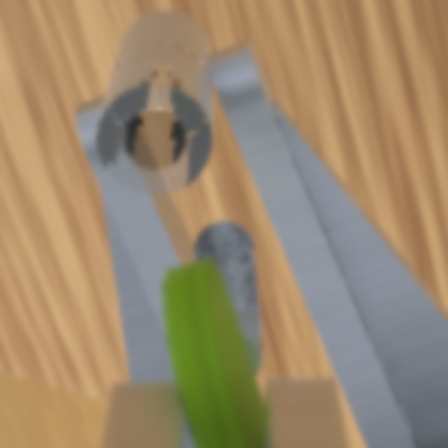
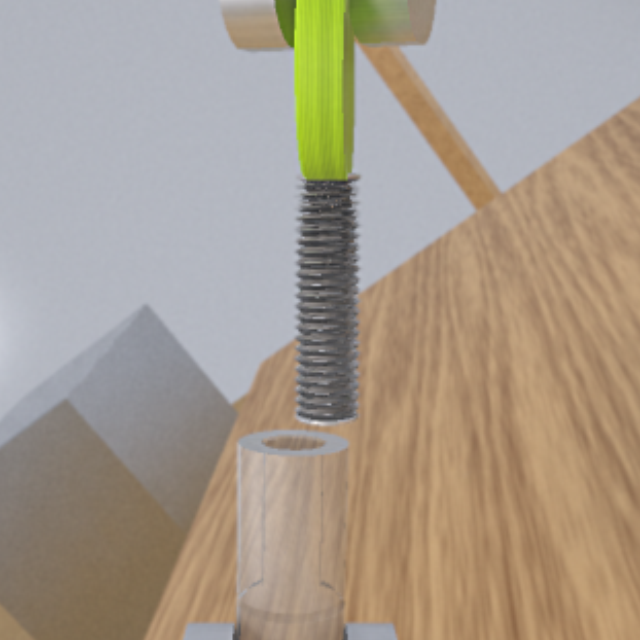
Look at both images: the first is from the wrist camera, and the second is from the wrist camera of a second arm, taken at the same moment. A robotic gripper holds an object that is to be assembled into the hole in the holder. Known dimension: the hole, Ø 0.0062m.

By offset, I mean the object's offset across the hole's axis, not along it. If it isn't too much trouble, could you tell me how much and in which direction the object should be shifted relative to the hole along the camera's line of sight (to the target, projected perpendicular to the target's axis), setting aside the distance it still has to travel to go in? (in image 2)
11.0 mm away from the camera
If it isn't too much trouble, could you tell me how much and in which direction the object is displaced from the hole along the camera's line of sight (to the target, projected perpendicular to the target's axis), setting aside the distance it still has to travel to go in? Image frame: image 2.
11.0 mm toward the camera
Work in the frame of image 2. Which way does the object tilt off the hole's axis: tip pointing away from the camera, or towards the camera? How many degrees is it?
3° away
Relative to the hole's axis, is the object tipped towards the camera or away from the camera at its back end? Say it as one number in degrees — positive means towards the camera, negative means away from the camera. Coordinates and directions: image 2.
3
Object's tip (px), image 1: (224, 247)
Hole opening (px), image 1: (154, 140)
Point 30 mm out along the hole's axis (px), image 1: (139, 256)
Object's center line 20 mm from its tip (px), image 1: (226, 349)
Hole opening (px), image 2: (293, 442)
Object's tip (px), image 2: (327, 417)
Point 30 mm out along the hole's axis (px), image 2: (298, 144)
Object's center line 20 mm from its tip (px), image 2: (328, 195)
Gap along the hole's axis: 5.0 mm
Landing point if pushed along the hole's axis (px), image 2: (325, 471)
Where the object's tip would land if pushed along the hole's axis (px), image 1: (223, 228)
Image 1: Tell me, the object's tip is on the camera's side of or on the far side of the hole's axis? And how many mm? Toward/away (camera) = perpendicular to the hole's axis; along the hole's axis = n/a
8.9 mm to the far side
